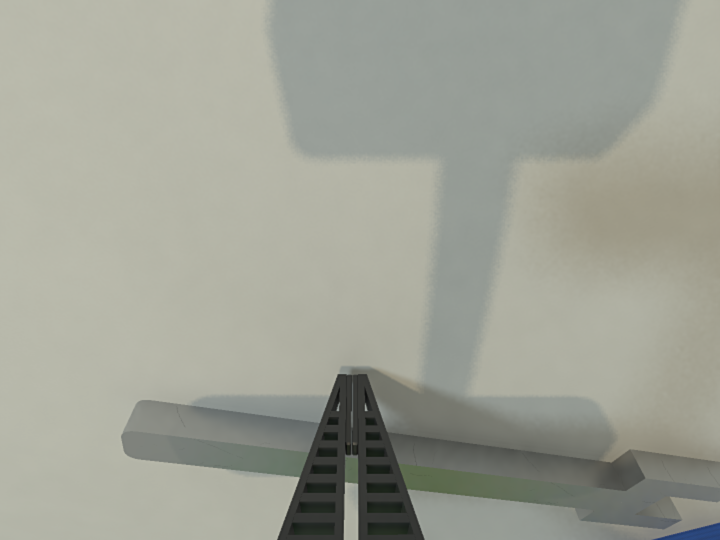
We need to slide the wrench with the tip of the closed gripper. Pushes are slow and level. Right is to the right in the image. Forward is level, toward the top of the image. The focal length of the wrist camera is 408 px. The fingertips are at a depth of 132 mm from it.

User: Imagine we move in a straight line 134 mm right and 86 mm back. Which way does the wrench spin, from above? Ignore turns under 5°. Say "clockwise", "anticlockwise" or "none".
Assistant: clockwise
